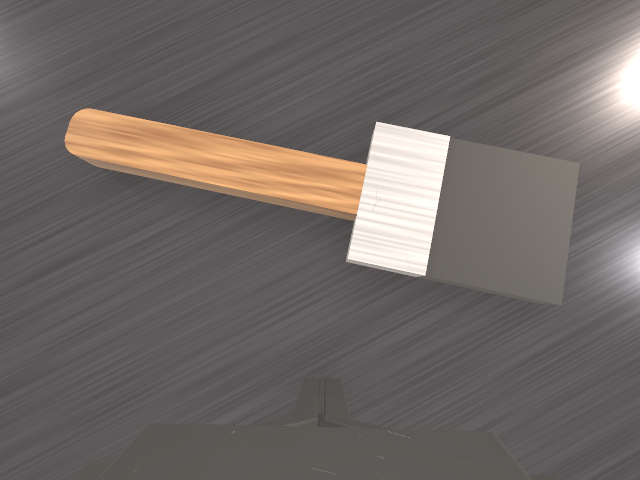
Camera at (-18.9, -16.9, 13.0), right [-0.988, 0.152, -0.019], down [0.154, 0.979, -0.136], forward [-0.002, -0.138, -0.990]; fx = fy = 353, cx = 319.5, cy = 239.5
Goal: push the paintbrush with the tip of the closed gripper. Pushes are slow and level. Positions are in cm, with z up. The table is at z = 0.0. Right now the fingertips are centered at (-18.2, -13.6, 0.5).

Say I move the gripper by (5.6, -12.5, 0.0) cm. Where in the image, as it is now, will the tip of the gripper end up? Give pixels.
(128, 79)

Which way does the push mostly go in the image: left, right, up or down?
up

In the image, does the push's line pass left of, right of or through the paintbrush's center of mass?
Left of it

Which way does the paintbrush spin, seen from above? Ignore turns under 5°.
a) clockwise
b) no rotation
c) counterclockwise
a

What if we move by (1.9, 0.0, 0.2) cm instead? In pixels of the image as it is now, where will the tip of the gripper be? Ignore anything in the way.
(265, 402)
